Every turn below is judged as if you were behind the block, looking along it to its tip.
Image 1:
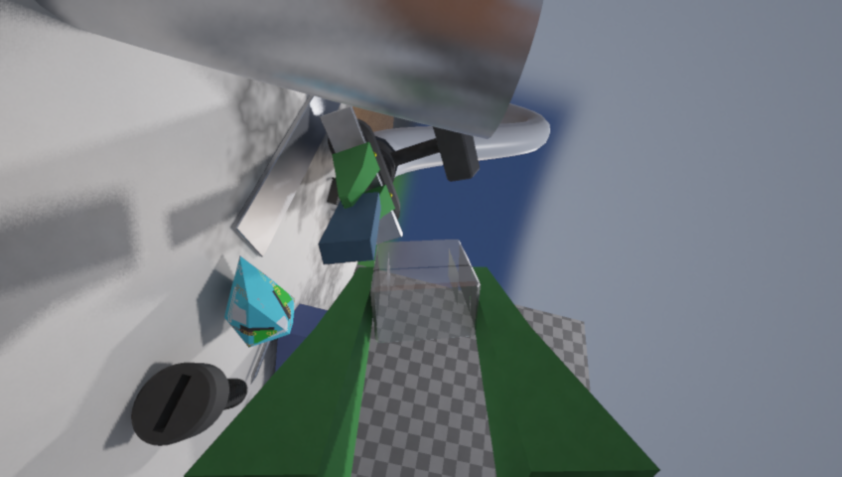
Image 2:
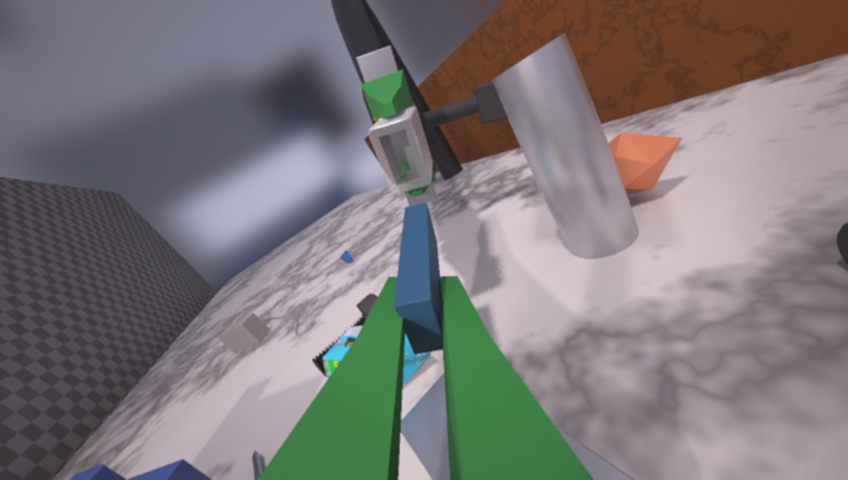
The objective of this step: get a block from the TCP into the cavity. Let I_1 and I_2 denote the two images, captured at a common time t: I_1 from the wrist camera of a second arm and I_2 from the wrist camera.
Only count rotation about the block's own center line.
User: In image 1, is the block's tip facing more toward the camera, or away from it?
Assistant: Toward

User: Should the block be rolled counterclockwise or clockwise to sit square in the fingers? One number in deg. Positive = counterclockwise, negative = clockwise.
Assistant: -14

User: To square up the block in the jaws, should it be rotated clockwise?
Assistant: Yes
